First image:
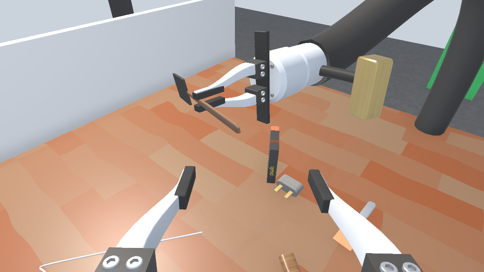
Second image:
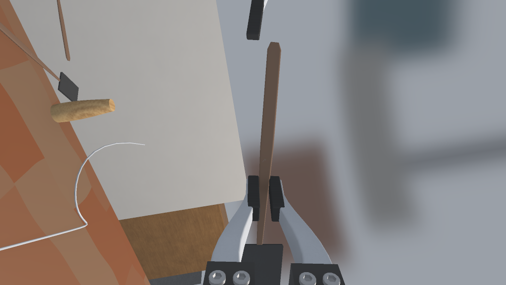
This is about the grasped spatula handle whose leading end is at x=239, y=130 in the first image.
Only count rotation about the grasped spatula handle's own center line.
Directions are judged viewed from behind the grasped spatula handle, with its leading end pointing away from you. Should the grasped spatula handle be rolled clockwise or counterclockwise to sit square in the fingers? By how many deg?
8° counterclockwise
